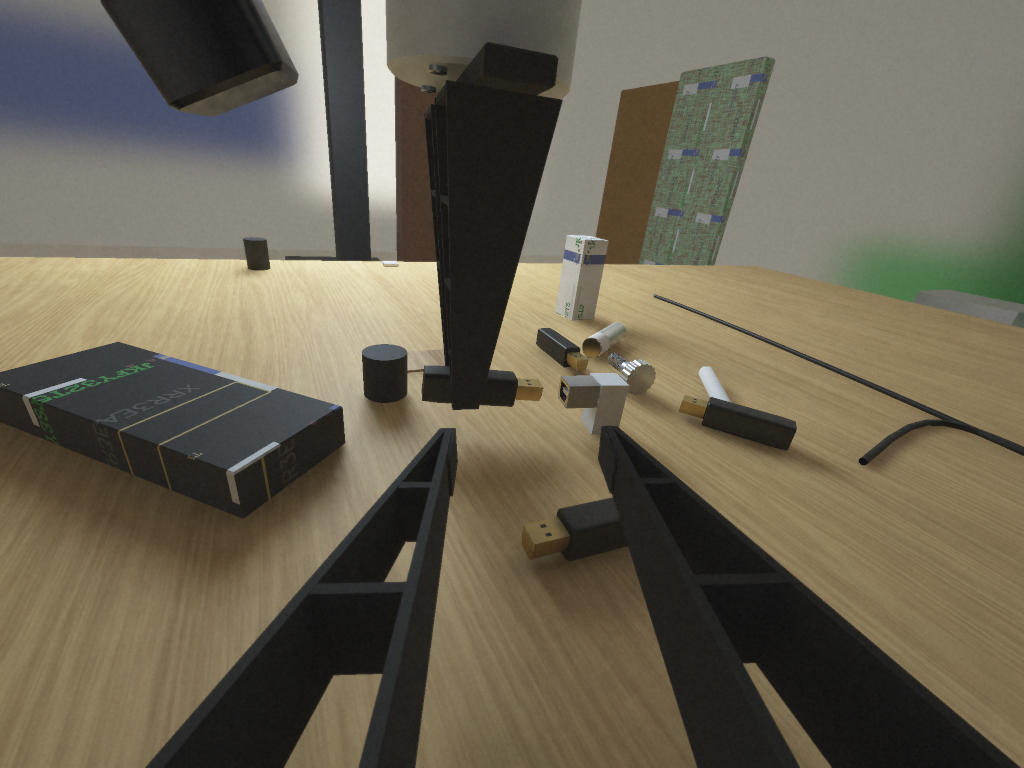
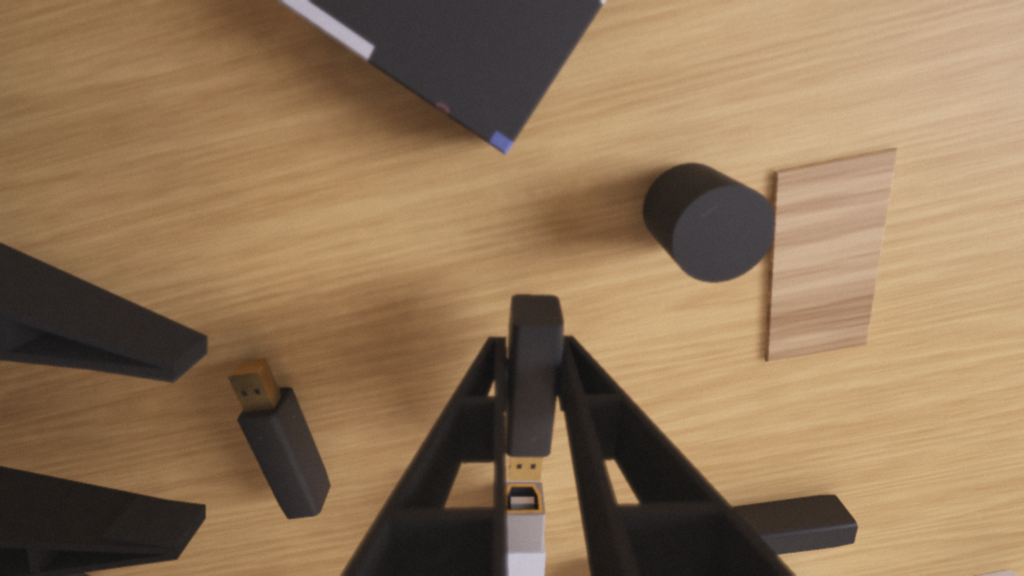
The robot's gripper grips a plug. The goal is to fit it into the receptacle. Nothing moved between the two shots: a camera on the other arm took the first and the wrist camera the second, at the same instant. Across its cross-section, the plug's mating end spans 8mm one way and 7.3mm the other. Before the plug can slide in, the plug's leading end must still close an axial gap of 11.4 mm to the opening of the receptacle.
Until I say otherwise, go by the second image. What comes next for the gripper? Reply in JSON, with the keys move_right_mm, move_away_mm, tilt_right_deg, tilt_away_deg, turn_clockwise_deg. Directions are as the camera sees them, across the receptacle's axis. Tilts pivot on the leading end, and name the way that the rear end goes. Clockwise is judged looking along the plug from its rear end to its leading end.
{"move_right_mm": -0.2, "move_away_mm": 0.7, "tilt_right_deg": -2, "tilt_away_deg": 4, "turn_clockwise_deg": 0}
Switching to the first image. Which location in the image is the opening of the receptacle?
(563, 391)
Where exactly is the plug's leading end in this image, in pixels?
(539, 390)
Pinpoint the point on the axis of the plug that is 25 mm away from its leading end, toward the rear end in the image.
(484, 387)
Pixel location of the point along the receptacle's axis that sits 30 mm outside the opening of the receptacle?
(498, 393)
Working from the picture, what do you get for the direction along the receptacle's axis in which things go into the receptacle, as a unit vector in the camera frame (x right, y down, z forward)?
[0.97, -0.01, 0.25]
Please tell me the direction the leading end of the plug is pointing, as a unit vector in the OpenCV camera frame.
[0.96, 0.07, 0.27]
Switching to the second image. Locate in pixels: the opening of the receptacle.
(522, 498)
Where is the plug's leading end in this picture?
(524, 469)
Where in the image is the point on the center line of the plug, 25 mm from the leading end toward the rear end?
(529, 399)
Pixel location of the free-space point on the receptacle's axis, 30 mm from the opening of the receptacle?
(525, 412)
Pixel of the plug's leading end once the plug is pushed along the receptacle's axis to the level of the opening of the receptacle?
(523, 500)
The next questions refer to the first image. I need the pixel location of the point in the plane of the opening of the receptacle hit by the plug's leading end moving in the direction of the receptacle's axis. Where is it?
(563, 390)
